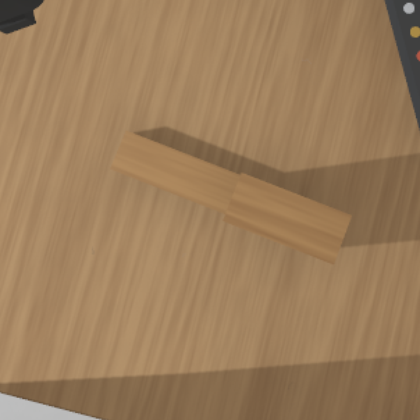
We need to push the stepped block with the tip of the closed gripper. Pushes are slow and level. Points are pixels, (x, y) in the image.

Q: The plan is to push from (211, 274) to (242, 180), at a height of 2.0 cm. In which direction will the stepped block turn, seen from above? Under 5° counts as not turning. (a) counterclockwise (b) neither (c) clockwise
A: c
